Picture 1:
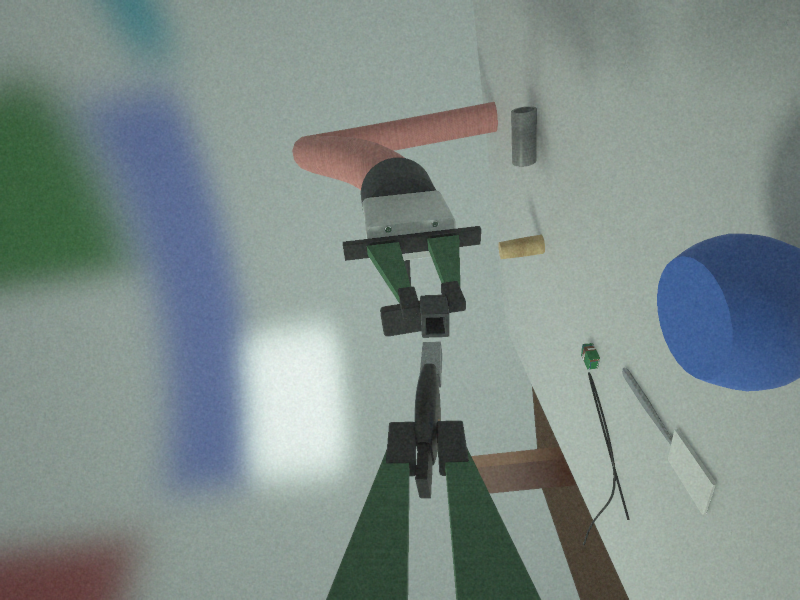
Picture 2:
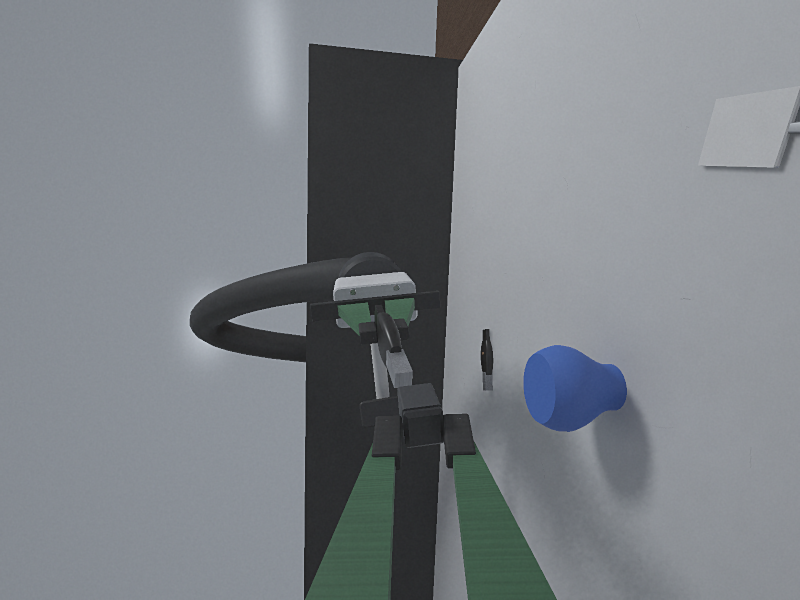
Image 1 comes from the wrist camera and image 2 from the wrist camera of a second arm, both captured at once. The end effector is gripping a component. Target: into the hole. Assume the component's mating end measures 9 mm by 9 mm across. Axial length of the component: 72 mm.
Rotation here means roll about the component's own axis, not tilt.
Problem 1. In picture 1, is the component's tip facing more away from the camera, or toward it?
Away

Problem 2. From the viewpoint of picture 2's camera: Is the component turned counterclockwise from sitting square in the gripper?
No
